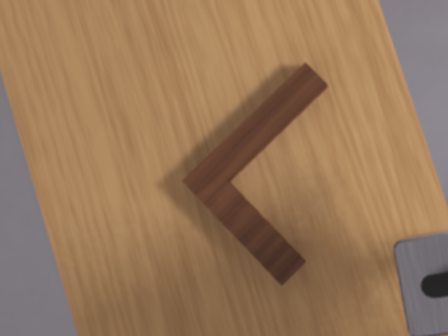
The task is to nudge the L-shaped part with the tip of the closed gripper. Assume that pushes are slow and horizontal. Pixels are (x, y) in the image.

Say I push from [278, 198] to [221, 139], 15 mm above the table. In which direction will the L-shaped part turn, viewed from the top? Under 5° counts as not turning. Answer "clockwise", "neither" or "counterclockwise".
neither
